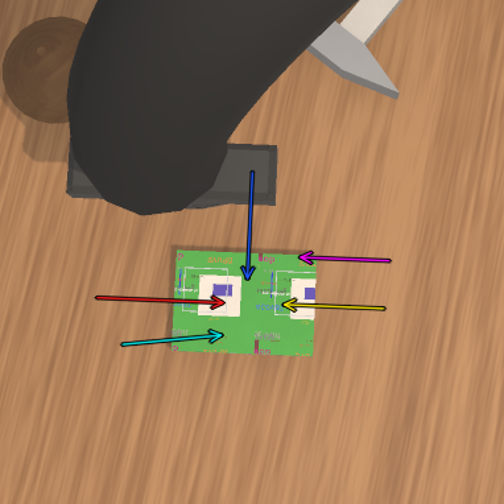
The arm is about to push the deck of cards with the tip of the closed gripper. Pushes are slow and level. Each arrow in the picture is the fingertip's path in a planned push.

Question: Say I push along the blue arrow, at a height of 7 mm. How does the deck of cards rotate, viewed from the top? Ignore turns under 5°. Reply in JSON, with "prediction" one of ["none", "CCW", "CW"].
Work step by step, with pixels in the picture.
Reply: The push goes from (252, 172) to (247, 278).
In the picture, it goes mostly down.
The center of mass is at (245, 303).
The push's line passes through the center of mass.
Pushing down, through the center of mass, slides it with almost no turn.
Answer: {"prediction": "none"}
